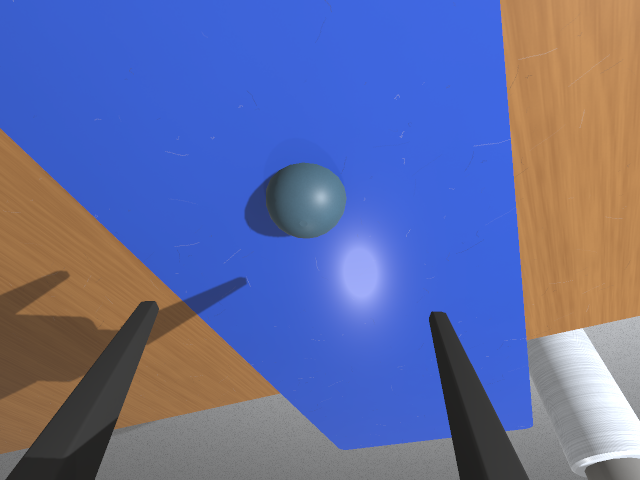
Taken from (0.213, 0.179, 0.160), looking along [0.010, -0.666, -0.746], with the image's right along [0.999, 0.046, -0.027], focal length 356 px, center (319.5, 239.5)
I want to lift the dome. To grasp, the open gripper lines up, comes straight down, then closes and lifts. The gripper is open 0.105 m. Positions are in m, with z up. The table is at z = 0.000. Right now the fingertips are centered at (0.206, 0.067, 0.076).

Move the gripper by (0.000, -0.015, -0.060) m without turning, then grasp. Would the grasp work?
No

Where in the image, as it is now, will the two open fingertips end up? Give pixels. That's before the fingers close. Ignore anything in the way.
(205, 233) and (400, 240)

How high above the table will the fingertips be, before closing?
0.016 m

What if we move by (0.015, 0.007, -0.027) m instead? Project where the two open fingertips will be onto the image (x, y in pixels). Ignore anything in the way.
(211, 247) and (456, 255)

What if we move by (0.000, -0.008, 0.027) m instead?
(134, 383) and (440, 395)

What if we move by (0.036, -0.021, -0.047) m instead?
(269, 261) and (469, 268)

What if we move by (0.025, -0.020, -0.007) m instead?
(232, 324) and (473, 333)

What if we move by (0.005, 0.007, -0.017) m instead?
(181, 260) and (438, 269)

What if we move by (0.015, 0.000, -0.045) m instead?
(222, 232) and (442, 239)

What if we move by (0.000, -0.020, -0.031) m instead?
(191, 280) and (406, 287)
